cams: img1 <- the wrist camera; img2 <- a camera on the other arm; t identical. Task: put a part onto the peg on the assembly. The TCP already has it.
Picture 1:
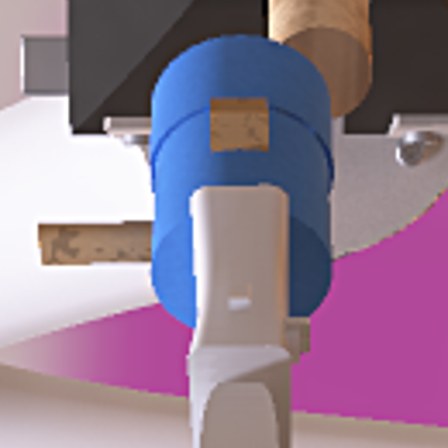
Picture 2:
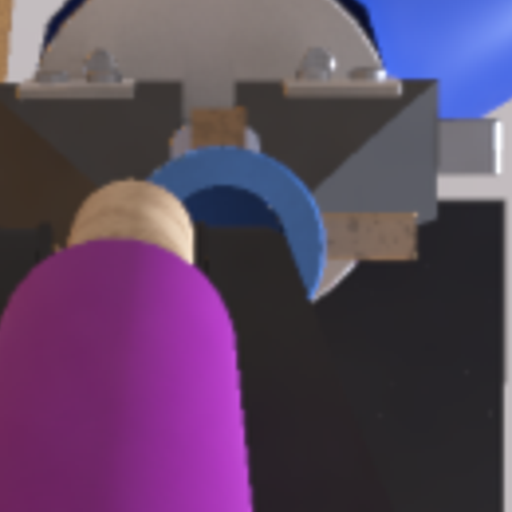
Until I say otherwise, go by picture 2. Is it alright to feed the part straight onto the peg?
Not yet. Swing the part's tail end 7° up in the image, pivoting on its leading end. Move the part 7.3 mm left and 1.3 mm up in the image. Then push it straight on.
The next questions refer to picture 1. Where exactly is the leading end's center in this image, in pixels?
(241, 109)
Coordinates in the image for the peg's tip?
(320, 74)
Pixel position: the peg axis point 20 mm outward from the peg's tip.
(323, 202)
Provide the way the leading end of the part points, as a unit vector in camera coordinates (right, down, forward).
[0.00, -0.84, 0.54]
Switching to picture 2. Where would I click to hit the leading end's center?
(223, 249)
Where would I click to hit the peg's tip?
(132, 240)
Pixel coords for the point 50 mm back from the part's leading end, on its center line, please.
(208, 220)
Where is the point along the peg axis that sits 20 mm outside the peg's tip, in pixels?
(138, 198)
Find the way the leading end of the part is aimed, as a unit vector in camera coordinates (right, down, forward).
[-0.02, 0.13, -0.99]
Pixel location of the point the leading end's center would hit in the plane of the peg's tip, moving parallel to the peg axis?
(224, 257)
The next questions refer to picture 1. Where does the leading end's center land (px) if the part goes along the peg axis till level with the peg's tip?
(242, 89)
